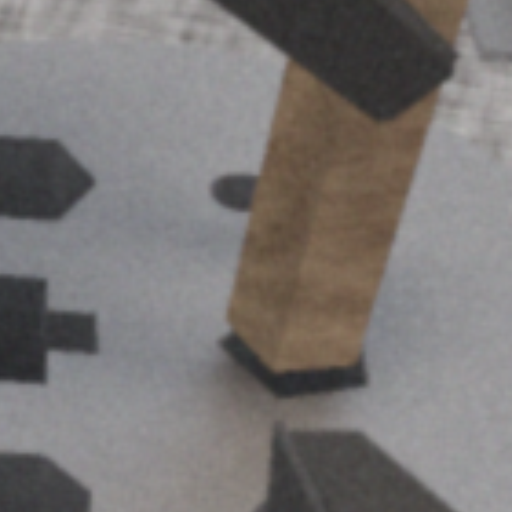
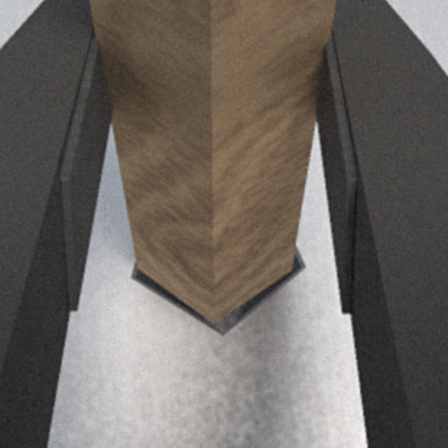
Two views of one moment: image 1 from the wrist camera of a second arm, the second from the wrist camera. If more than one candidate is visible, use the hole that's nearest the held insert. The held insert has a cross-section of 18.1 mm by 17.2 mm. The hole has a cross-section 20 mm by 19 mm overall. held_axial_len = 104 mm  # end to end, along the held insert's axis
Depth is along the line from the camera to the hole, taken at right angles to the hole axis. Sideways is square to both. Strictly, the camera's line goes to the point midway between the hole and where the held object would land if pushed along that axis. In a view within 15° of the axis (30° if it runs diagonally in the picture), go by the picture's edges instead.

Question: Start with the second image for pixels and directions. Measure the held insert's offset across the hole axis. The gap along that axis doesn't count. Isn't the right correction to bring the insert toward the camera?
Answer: No
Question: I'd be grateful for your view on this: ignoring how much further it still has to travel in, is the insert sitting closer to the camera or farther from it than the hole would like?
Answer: closer
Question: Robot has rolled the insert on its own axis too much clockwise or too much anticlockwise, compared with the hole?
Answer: clockwise
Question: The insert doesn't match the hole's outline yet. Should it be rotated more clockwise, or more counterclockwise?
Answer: It should be rotated more counterclockwise.
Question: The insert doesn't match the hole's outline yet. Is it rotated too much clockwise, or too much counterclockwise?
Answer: It's rotated too much clockwise.
